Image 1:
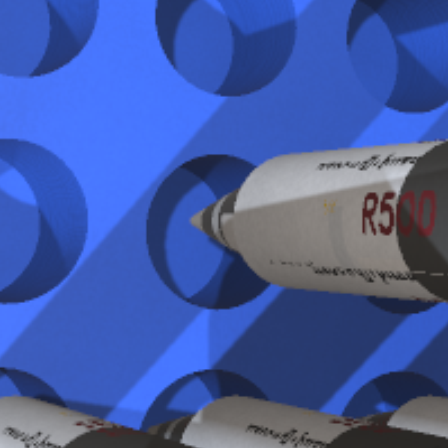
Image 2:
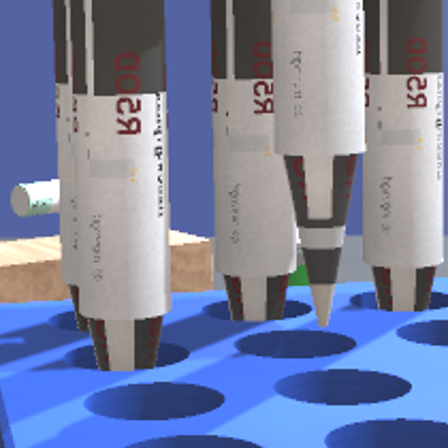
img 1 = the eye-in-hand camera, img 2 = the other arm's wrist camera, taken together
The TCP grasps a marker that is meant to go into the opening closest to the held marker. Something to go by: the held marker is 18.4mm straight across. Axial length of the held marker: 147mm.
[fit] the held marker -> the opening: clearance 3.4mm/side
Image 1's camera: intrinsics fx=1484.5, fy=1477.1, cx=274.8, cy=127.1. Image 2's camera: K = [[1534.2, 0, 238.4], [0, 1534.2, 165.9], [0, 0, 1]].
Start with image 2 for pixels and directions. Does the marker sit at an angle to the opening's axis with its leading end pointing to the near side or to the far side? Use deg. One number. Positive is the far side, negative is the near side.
-1.3
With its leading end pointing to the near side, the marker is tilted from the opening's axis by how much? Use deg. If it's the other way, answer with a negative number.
1.3
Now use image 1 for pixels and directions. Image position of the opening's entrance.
[219, 231]
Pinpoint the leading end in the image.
[195, 220]
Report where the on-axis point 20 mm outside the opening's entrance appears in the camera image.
[271, 229]
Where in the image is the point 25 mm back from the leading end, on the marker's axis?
[261, 220]
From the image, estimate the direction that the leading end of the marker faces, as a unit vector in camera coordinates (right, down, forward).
[-0.43, 0.06, 0.90]
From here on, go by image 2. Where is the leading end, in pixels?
[323, 326]
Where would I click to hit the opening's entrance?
[295, 343]
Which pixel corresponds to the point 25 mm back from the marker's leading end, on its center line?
[320, 204]
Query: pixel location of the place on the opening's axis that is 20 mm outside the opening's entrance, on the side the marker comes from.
[293, 247]
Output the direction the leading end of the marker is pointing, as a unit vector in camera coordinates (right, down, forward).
[0.02, 1.00, 0.09]
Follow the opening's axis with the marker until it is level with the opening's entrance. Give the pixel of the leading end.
[323, 343]
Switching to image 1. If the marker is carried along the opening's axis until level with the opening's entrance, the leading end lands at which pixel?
[187, 221]
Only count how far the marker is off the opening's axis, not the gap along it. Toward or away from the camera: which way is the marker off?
Toward the camera
